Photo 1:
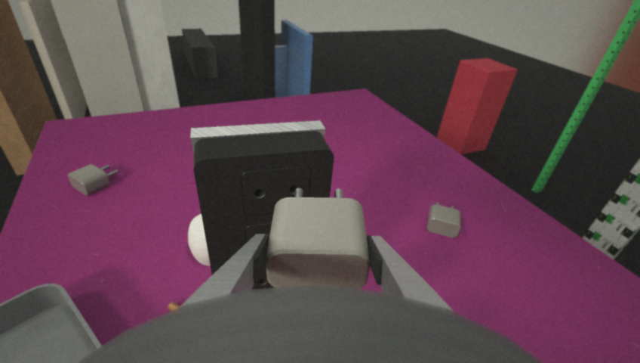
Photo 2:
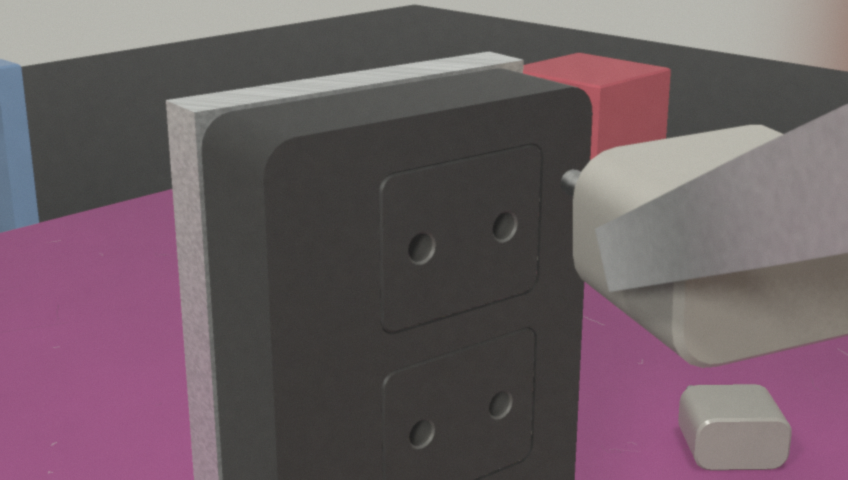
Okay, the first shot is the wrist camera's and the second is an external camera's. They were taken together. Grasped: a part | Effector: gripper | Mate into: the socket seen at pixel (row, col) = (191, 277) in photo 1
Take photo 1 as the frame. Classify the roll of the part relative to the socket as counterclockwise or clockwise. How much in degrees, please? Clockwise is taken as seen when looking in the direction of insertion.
counterclockwise, 3 deg
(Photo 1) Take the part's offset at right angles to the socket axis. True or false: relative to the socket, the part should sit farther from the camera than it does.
True
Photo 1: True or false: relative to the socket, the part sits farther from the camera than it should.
False
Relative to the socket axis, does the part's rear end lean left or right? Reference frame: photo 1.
left
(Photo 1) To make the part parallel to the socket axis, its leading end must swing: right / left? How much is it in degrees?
left, 16 deg
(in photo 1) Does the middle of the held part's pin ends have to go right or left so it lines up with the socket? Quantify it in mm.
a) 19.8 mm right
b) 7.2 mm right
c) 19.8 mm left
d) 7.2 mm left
c
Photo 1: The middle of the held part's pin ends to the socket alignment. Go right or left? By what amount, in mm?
left, 19.8 mm
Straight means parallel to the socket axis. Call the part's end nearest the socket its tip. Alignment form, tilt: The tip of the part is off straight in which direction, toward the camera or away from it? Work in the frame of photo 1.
The tip is off straight by 4° away from the camera.
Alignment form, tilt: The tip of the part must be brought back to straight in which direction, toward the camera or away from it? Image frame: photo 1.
The tip must be brought back 4° toward the camera.
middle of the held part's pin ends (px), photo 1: (318, 191)
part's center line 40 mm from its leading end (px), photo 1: (317, 256)
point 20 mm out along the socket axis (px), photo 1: (284, 216)
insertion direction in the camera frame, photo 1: [-0.28, -0.57, 0.77]
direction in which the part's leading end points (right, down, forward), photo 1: [0.01, -0.59, 0.81]
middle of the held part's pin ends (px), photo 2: (621, 172)
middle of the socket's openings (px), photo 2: (464, 237)
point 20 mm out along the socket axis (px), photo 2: (539, 269)
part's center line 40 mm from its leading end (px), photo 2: (762, 254)
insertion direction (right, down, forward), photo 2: [-0.60, -0.27, 0.75]
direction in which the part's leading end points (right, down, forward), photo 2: [-0.35, -0.33, 0.88]
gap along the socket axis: 21.8 mm
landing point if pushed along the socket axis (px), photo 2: (534, 145)
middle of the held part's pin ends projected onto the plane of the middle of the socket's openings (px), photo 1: (307, 166)
